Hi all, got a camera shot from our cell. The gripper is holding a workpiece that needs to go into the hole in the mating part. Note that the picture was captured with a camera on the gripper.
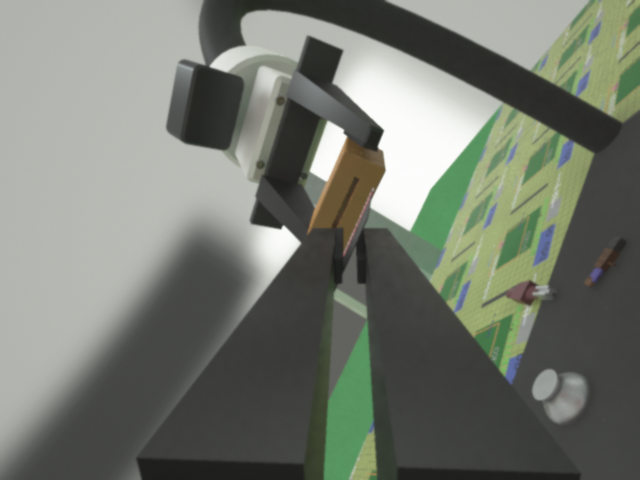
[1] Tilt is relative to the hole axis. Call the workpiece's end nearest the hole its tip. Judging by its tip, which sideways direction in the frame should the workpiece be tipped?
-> Left

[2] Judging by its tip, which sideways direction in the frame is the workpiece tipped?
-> Right

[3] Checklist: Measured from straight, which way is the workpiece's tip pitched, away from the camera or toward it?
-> The tip is pitched 8° away from the camera.

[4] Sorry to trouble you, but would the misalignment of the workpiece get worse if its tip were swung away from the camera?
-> Yes

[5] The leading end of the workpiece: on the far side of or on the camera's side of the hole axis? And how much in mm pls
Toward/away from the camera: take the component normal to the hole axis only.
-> Camera's side, 7 mm

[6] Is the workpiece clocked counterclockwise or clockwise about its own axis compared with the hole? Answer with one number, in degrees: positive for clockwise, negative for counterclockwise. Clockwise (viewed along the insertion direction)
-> -2

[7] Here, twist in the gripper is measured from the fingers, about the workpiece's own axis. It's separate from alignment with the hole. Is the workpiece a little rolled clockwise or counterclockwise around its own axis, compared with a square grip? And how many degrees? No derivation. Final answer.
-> Clockwise, 23°
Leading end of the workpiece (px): x=358, y=221
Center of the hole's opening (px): x=344, y=205
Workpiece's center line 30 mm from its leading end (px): x=348, y=259
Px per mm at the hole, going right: 2.9
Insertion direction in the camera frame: [0.10, -0.45, 0.89]
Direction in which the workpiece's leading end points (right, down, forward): [0.16, -0.32, 0.93]
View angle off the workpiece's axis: 17°
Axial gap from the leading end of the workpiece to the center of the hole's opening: 28 mm
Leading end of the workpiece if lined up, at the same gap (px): x=339, y=242
